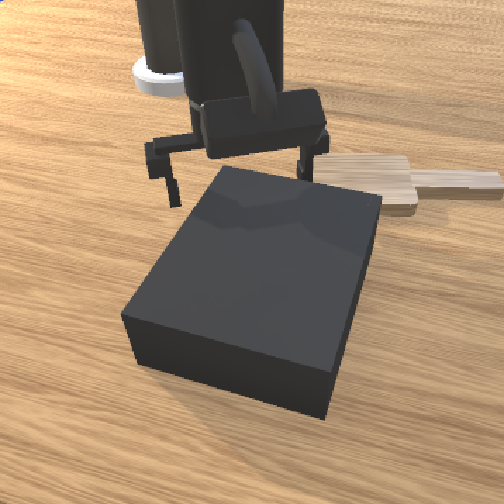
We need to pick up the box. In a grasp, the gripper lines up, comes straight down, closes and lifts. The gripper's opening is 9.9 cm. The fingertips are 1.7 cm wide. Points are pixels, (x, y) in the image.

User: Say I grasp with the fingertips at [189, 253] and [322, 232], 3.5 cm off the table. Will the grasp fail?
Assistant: Yes.
